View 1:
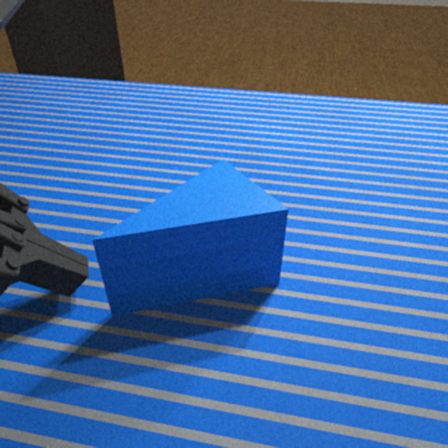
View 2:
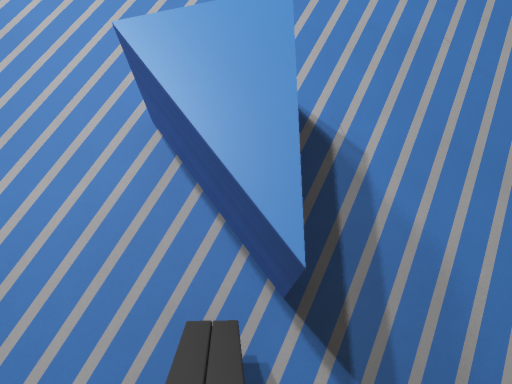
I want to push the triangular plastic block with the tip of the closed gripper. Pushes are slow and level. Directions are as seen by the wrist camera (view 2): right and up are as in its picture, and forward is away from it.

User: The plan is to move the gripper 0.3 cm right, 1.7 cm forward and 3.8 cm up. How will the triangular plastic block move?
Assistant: It slides, and turns counterclockwise by about 20° (seen from above).

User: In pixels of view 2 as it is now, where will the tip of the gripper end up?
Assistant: [229, 197]
